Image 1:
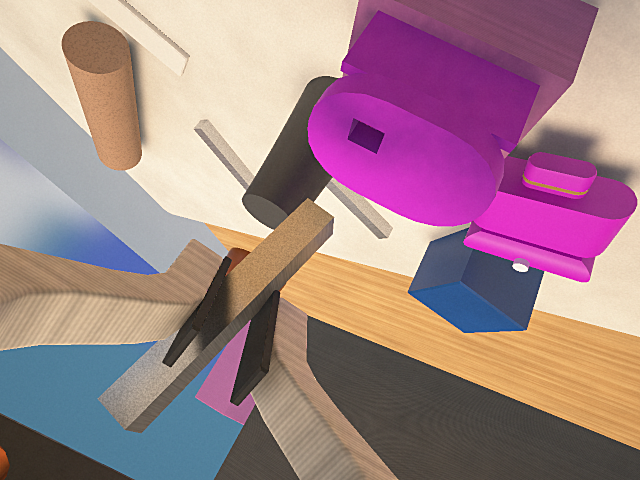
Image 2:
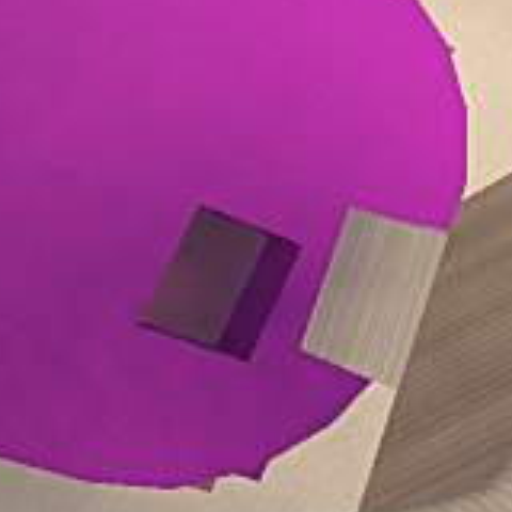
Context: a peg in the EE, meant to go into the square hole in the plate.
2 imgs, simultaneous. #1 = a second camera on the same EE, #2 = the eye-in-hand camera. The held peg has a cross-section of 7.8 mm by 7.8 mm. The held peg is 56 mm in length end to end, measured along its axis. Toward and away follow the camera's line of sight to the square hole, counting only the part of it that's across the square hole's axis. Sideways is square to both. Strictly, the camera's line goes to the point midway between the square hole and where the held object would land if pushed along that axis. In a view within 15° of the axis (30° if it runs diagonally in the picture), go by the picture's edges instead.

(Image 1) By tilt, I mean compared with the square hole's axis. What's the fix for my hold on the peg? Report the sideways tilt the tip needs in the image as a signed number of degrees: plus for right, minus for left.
-13°
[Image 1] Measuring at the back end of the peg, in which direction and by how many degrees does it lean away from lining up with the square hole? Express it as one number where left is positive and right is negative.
+13°
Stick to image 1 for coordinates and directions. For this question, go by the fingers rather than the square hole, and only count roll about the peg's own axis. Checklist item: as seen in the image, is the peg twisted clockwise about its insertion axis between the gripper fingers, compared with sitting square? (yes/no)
No
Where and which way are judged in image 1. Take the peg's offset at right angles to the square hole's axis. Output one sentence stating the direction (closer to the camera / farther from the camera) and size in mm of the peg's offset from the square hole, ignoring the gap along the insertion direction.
The peg is 2.6 mm farther from the camera.
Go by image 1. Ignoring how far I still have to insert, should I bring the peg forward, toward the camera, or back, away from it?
I should bring it forward.
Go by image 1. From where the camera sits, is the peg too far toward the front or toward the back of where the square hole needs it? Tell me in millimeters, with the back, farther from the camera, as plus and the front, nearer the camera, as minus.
+2.6 mm
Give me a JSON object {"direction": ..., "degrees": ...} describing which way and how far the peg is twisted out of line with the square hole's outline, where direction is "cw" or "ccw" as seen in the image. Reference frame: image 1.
{"direction": "ccw", "degrees": 8}
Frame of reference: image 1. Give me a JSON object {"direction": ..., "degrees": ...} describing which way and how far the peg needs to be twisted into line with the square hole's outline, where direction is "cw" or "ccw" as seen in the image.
{"direction": "cw", "degrees": 8}
